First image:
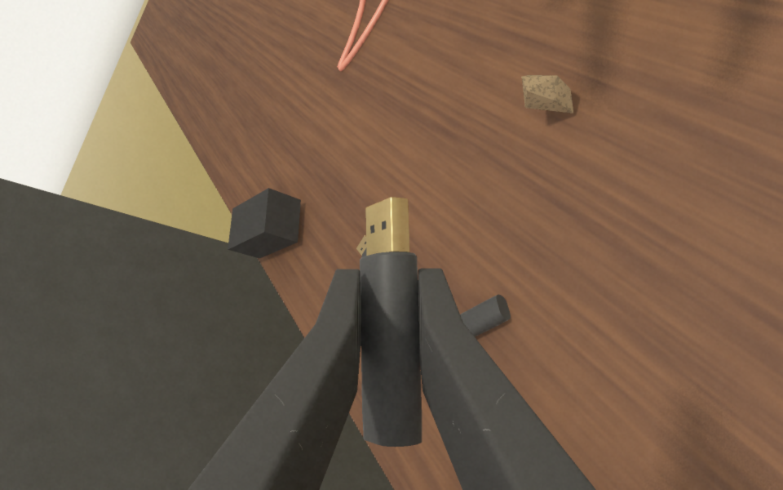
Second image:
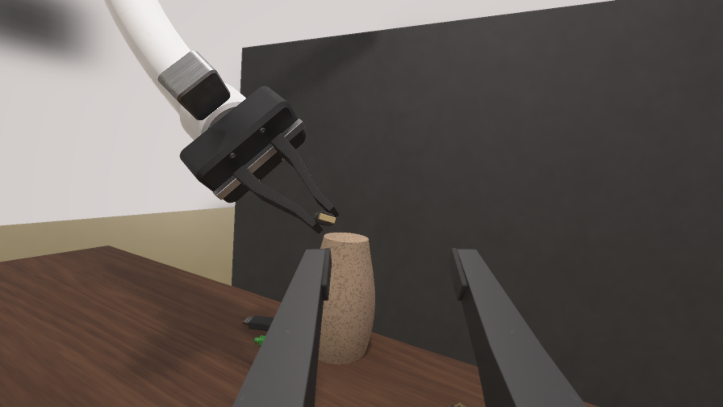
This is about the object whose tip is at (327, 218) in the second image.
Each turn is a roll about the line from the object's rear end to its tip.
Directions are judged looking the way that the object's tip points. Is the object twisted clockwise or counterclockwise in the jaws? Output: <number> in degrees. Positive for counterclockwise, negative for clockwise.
-30
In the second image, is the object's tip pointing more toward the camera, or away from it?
toward
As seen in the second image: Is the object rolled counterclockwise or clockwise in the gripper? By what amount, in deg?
counterclockwise, 30 deg
